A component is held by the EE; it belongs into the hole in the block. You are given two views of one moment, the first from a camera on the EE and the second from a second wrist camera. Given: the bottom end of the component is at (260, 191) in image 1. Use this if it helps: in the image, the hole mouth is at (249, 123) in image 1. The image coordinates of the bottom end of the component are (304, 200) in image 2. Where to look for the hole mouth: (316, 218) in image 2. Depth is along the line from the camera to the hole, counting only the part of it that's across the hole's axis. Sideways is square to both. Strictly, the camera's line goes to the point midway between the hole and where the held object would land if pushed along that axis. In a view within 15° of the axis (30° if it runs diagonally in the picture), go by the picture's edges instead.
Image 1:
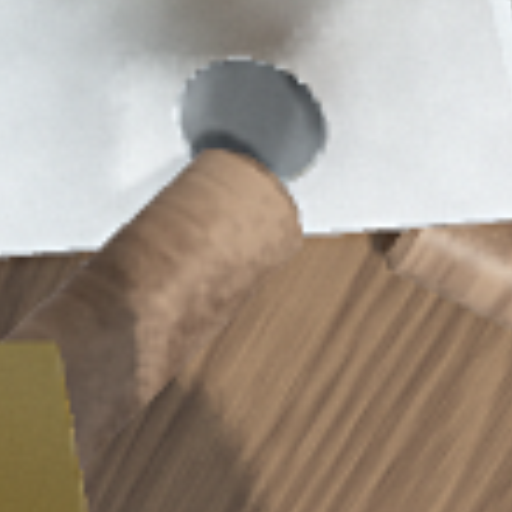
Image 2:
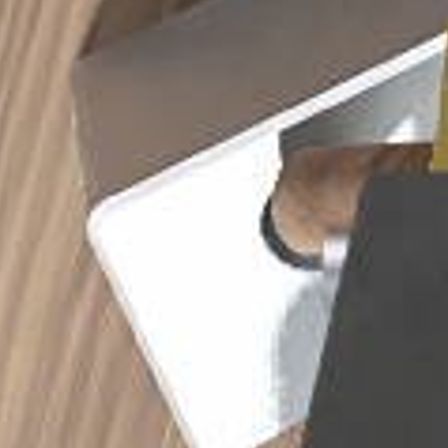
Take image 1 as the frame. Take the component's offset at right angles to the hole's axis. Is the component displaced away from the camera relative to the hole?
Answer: Yes
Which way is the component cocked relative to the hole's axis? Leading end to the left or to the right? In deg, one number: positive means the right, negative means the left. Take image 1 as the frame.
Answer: +26
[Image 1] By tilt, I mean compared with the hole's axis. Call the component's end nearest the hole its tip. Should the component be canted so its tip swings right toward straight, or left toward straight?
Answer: Left
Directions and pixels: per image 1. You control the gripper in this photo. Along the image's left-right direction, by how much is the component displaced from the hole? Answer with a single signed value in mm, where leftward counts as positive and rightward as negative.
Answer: -2.3 mm
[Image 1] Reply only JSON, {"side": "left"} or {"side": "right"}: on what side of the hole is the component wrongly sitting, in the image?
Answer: {"side": "right"}
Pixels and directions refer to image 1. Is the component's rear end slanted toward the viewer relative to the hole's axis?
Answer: No
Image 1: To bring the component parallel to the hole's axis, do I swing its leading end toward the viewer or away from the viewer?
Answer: Away
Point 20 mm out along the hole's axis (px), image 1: (199, 283)
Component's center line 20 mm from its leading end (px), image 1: (85, 360)
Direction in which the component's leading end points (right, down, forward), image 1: [0.72, -0.59, 0.37]
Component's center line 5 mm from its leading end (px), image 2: (335, 199)
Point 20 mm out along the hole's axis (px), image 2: (357, 310)
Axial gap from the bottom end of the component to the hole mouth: 3.3 mm
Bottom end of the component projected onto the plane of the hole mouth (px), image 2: (298, 187)
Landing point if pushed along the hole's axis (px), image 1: (267, 166)
